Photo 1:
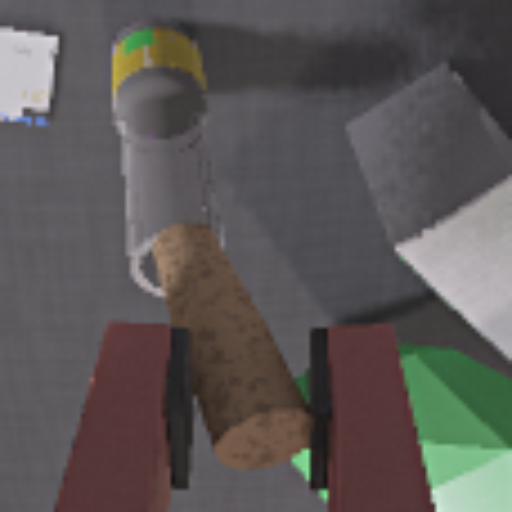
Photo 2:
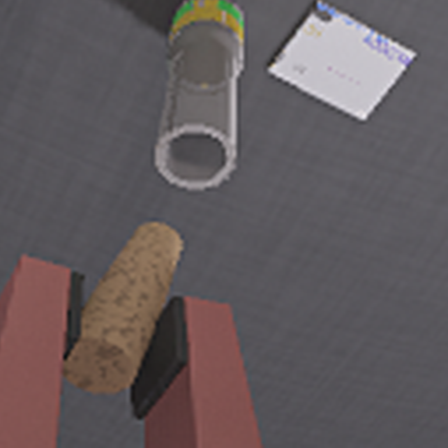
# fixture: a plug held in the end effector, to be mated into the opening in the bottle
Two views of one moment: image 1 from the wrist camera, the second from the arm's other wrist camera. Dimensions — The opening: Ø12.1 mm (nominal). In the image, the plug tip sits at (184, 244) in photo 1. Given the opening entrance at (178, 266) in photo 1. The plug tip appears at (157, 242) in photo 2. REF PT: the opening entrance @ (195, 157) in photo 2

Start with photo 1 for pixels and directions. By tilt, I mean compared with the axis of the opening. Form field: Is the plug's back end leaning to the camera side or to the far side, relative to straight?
The back end leans 1.9° to the far side.
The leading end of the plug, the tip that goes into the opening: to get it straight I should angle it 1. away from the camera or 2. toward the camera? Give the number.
1
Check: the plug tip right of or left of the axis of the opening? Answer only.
Right
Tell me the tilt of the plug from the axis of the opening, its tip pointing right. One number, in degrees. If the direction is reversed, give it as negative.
-9.3
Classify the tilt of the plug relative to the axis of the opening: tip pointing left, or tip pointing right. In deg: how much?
Left, 9.3°
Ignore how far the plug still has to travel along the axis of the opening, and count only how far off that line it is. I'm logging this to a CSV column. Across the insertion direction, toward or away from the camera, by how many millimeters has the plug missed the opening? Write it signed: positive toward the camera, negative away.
15
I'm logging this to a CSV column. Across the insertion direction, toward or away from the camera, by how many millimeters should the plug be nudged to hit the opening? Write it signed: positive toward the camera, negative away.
-15
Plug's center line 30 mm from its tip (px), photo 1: (245, 390)
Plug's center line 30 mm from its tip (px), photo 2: (111, 334)
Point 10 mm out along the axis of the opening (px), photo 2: (192, 185)
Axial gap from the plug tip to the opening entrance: 11 mm
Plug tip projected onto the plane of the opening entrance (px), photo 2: (162, 210)
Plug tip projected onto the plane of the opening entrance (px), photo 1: (178, 199)
